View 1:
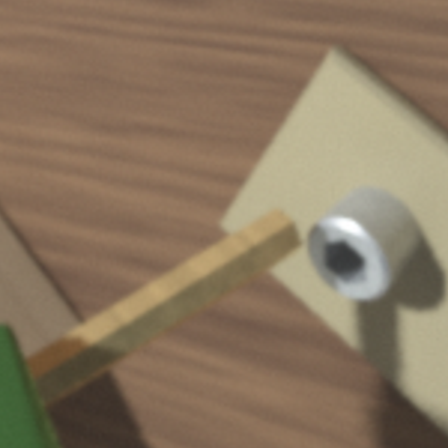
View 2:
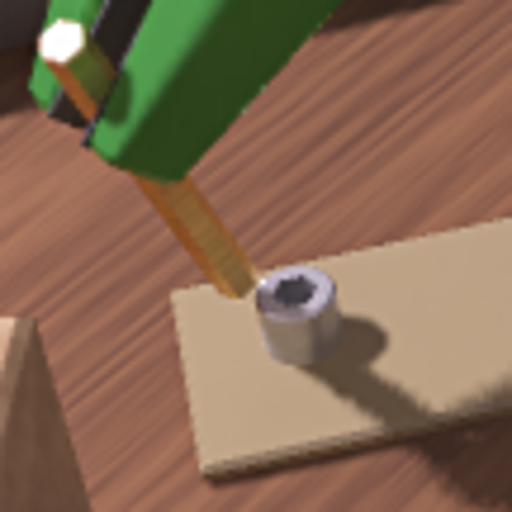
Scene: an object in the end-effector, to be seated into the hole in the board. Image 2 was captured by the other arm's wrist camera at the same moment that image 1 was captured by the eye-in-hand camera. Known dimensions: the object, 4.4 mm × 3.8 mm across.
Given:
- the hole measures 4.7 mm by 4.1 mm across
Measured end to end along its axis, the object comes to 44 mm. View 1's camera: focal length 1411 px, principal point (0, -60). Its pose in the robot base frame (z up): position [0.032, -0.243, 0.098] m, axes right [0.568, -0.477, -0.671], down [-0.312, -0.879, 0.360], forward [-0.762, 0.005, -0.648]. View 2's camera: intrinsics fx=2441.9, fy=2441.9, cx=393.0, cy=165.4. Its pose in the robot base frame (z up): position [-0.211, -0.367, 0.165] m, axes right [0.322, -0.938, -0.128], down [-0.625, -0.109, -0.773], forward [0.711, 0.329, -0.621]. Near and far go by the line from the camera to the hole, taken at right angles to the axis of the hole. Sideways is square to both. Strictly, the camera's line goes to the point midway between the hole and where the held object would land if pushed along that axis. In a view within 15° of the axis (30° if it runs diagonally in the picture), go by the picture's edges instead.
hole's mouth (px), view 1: (345, 262)
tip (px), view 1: (289, 228)
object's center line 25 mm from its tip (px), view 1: (45, 377)
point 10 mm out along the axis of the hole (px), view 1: (282, 324)
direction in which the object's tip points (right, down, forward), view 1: [0.85, -0.42, 0.32]
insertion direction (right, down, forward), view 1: [0.67, -0.36, 0.65]
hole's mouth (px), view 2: (294, 291)
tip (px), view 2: (238, 282)
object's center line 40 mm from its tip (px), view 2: (80, 67)
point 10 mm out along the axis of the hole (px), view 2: (278, 213)
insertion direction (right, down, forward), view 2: [0.13, 0.77, 0.62]
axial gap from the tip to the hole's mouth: 2 mm
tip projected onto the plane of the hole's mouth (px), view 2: (241, 298)
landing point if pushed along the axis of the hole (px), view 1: (302, 216)
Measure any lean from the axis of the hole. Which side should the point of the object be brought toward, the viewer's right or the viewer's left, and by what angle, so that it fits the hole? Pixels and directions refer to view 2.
The viewer's left, 13°
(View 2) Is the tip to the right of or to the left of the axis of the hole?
left
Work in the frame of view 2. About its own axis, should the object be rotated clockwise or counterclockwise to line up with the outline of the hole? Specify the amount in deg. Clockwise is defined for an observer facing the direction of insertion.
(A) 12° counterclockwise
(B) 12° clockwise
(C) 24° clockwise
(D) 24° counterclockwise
C
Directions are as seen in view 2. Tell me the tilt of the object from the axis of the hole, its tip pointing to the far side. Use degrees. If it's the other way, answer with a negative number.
18
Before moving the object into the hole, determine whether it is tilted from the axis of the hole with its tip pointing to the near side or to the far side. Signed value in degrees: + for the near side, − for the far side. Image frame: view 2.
-18
